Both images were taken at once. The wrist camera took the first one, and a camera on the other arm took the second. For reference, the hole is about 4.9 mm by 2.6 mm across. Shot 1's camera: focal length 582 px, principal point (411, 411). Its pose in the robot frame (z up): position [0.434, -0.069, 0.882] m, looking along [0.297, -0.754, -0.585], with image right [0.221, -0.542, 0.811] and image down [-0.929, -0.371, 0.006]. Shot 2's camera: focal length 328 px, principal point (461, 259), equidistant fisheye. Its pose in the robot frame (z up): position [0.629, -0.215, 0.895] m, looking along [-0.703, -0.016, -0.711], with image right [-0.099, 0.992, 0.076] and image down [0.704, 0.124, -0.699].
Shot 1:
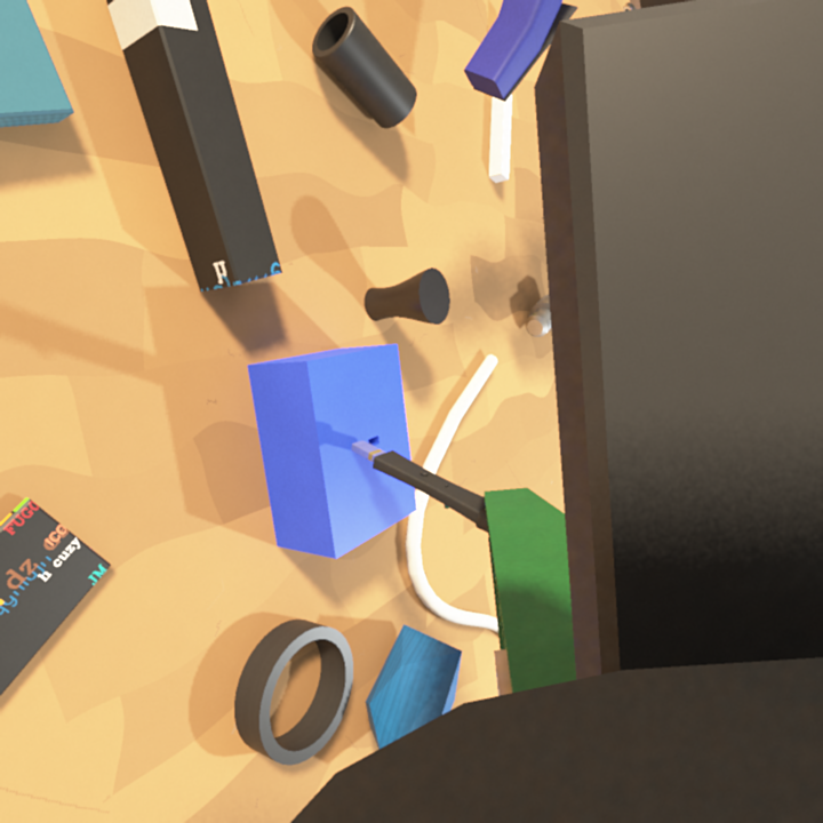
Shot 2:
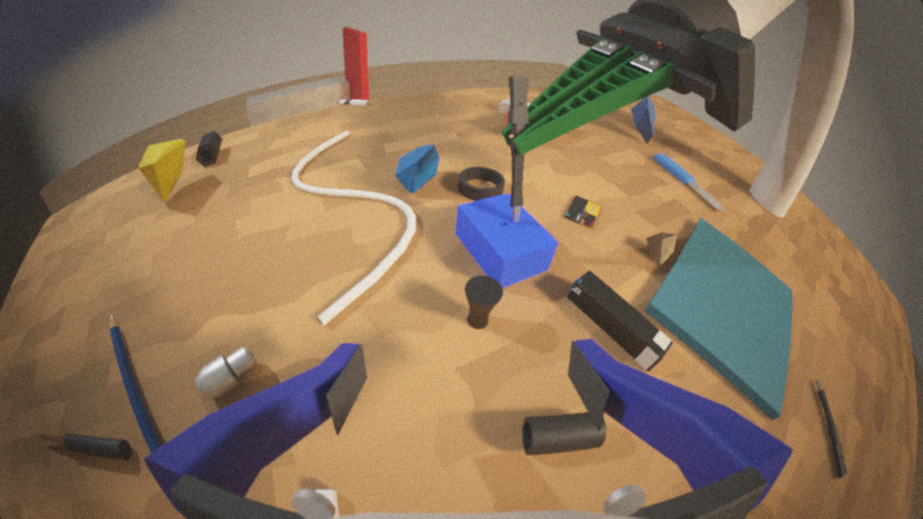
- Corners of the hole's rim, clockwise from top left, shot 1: (368, 439), (378, 435), (379, 443), (369, 448)
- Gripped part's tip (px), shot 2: (515, 221)

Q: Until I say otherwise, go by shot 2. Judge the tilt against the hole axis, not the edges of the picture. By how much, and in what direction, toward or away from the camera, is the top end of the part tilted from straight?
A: 17° away from the camera

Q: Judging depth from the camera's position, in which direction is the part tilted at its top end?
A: Away from the camera's position
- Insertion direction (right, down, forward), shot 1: [-0.81, -0.01, 0.59]
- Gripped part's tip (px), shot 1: (356, 445)
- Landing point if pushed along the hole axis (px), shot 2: (515, 222)
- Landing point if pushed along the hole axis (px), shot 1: (355, 445)

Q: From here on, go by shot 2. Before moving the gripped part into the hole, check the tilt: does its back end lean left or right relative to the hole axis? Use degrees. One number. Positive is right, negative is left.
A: -10

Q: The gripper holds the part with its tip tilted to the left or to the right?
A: The tip is tilted to the right.
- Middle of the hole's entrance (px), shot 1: (373, 441)
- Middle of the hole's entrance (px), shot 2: (503, 224)
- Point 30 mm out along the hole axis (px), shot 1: (461, 445)
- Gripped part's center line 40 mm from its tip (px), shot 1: (473, 506)

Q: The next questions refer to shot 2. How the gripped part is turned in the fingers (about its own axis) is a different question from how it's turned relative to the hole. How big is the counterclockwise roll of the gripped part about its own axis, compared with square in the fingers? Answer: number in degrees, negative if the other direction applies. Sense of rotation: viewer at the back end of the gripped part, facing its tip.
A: -1

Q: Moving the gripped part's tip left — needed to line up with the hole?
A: Yes

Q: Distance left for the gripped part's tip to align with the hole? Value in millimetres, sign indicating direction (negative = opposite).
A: 6.8
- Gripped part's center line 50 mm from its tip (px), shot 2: (518, 139)

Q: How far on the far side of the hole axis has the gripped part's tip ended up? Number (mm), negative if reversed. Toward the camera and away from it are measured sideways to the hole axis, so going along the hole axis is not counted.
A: 4.7

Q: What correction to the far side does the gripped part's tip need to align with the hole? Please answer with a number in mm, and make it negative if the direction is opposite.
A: -4.7
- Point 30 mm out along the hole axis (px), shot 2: (512, 182)

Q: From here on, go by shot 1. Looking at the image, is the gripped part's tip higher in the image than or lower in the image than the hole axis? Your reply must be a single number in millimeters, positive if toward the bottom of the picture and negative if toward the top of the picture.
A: 1.3
